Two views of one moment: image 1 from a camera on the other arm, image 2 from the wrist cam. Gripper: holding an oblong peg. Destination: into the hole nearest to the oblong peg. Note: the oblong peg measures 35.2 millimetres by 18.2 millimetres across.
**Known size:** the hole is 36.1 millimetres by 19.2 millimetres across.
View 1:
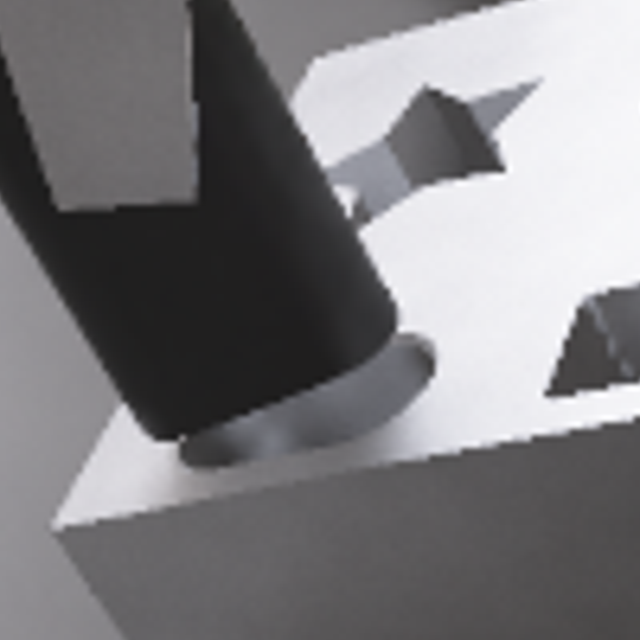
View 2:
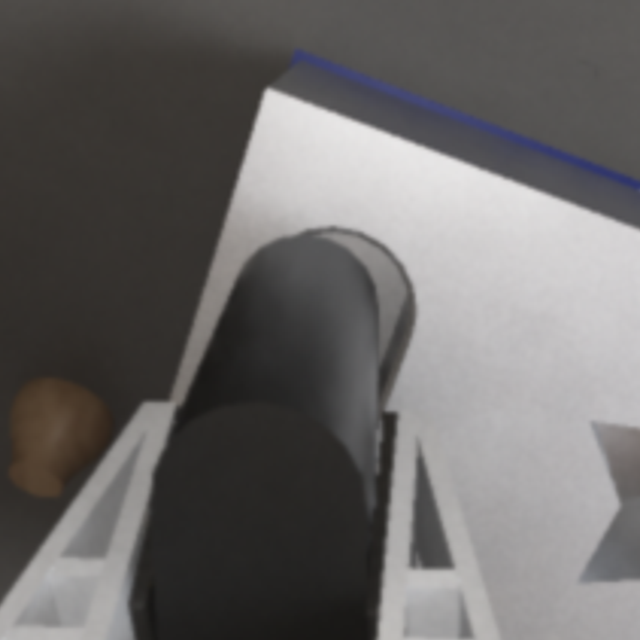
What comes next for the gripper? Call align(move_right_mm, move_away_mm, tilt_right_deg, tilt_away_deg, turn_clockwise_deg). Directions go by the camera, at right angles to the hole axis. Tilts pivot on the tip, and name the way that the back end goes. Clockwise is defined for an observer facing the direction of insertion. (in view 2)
align(0.7, 1.1, -2, -1, 19)
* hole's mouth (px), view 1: [300, 401]
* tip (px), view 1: [268, 369]
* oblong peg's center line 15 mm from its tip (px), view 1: [211, 269]
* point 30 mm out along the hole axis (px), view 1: [180, 206]
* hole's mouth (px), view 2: [313, 369]
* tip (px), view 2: [305, 373]
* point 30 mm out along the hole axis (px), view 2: [288, 445]
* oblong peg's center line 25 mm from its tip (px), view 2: [291, 442]
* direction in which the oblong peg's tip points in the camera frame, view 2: [-0.03, -0.40, 0.92]
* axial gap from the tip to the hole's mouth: 6.0 mm
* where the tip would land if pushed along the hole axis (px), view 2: [310, 360]
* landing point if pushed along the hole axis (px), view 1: [291, 406]
